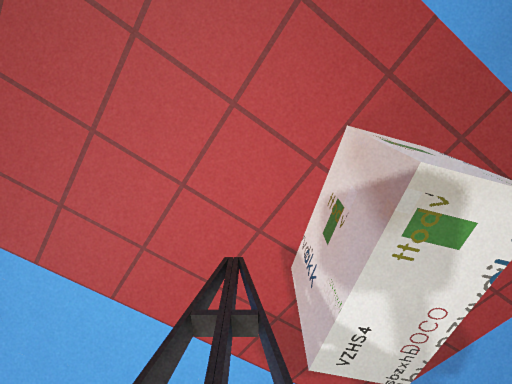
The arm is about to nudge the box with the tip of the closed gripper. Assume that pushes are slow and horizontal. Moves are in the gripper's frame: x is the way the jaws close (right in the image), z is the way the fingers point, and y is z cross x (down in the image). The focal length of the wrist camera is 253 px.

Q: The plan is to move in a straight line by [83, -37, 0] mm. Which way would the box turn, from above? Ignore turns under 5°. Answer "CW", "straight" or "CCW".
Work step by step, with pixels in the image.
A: The push goes from [234, 263] to [490, 168].
In the image, it goes mostly right.
The center of mass is at [374, 246]. Projected to the push's height, it's at [405, 290].
The push's line passes above the center of mass.
Pushing right, above the center of mass, turns it clockwise.
Answer: CW

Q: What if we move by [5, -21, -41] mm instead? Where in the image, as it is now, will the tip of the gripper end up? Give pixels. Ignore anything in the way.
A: [234, 311]
